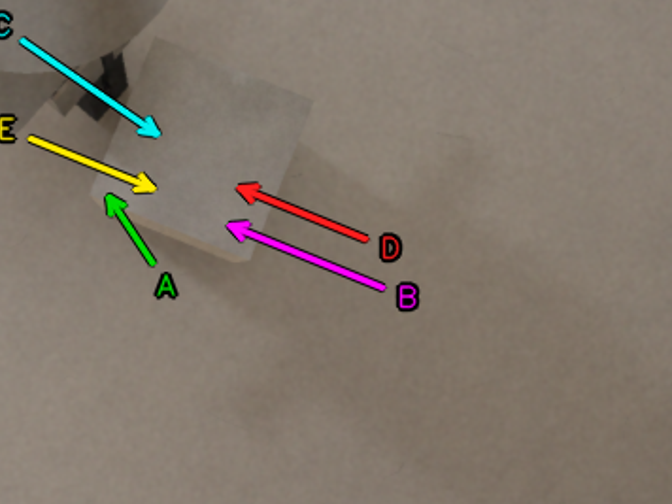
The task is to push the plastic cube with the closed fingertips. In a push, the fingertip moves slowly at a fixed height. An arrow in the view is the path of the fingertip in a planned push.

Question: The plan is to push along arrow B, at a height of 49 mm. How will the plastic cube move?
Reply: It slides, and turns clockwise by about 20° (seen from above).
